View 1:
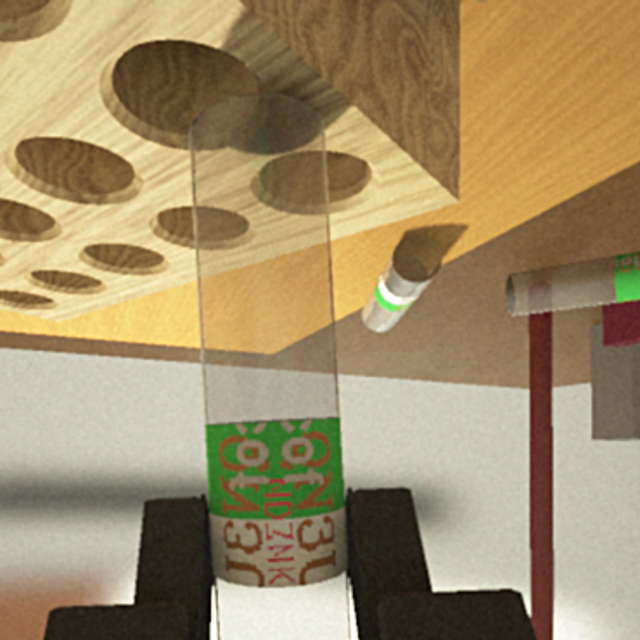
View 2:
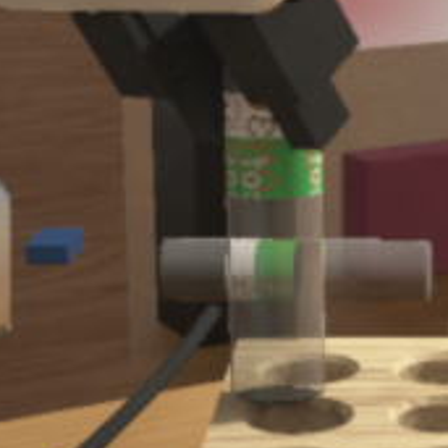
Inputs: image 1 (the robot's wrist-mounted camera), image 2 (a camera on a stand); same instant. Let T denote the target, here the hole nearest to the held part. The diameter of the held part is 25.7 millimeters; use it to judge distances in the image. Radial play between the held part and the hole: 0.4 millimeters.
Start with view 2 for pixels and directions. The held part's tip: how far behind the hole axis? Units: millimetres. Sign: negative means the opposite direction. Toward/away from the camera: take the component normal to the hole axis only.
+12.6
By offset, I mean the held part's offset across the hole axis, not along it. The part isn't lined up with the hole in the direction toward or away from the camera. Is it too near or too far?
Too far
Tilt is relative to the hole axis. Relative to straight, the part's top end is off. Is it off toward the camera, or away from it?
away
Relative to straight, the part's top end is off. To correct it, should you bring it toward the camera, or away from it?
toward
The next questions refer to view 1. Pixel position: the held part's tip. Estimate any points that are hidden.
(256, 129)
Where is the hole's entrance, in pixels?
(186, 103)
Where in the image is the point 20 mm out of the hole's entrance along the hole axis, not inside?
(181, 210)
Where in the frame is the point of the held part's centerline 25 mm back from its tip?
(263, 260)
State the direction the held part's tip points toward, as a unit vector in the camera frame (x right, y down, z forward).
[-0.05, -1.00, -0.01]
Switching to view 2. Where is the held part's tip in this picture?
(278, 394)
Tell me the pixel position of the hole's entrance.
(298, 414)
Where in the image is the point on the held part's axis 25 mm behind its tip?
(276, 304)
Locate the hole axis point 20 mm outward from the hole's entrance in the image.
(297, 342)
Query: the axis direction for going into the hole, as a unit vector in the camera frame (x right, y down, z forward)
[0.00, 0.98, 0.18]
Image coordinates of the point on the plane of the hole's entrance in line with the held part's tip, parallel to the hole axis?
(278, 399)
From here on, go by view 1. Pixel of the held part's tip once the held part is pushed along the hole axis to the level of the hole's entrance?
(256, 121)
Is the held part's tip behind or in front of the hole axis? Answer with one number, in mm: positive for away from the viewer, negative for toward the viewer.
+3.6
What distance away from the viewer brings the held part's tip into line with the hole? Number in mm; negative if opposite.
-3.6
